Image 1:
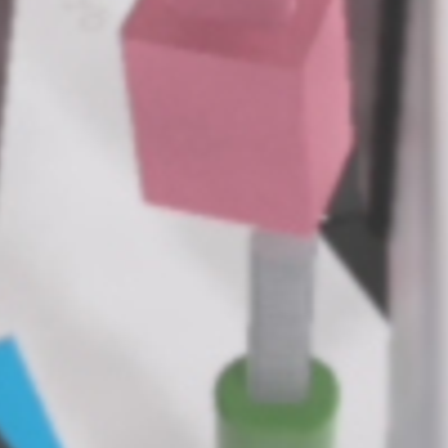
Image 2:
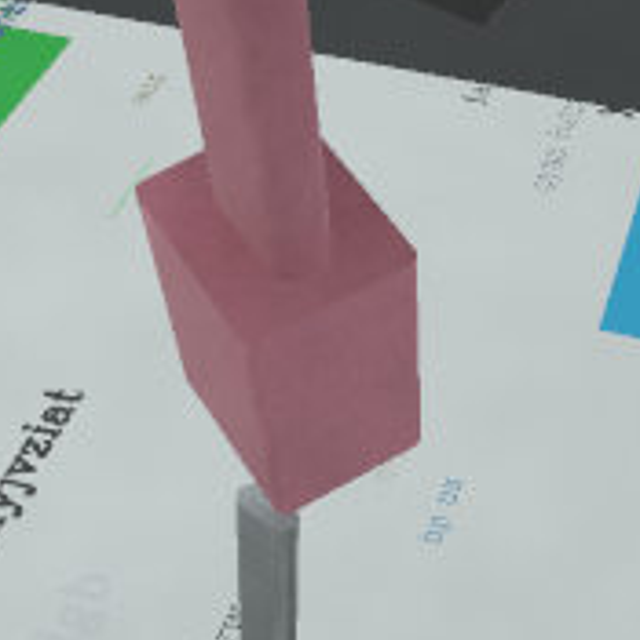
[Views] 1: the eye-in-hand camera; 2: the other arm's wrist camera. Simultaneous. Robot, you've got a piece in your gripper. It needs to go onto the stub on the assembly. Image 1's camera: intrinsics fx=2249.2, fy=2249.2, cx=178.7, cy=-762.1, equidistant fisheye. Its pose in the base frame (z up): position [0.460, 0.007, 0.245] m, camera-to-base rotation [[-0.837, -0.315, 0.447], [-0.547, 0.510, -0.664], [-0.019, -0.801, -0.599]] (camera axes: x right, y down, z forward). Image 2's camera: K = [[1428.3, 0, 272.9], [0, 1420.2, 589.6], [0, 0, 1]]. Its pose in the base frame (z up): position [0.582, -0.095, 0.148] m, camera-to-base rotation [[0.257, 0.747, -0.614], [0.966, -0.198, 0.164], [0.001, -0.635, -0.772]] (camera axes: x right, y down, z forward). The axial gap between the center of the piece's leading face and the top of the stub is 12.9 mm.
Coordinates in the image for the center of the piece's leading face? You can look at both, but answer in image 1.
[247, 172]
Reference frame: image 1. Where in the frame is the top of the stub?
[283, 240]
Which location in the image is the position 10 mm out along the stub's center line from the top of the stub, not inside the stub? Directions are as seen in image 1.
[285, 187]
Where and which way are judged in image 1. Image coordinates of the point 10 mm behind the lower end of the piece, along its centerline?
[239, 91]
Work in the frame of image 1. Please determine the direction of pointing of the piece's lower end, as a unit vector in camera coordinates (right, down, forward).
[0.08, 0.91, 0.40]
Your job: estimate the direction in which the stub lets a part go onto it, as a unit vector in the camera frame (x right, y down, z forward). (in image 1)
[0.02, 0.80, 0.60]
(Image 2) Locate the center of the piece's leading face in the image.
[301, 407]
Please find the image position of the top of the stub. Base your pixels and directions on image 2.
[267, 507]
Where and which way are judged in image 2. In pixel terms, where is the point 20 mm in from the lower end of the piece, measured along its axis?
[271, 220]
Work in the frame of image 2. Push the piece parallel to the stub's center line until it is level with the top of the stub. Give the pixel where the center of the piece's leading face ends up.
[298, 526]
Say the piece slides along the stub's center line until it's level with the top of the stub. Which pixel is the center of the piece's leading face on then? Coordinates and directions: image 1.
[246, 242]
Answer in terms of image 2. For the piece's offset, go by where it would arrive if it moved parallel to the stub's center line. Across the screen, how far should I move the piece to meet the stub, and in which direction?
2.5 mm to the left
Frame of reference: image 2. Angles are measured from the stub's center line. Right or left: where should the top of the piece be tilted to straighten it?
right
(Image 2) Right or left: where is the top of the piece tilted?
left
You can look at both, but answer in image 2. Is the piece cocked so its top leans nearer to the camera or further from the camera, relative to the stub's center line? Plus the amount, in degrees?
12° nearer
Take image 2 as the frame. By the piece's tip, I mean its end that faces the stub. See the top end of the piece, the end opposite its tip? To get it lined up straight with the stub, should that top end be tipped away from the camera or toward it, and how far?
Away from the camera, 12 degrees.
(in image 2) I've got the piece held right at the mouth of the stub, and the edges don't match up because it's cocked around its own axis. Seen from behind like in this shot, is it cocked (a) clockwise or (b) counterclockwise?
a
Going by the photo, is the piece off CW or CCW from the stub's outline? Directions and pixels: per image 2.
It's off 16° CW.
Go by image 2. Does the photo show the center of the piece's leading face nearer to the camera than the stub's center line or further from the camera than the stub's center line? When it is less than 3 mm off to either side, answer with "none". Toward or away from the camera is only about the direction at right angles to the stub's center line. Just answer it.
none
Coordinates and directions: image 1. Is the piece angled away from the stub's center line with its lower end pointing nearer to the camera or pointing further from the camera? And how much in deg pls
13° nearer
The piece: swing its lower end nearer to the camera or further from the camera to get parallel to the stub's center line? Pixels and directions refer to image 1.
Further
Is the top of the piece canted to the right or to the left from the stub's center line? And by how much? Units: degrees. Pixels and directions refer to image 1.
4° left
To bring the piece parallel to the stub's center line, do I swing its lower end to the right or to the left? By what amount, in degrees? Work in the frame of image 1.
4° left
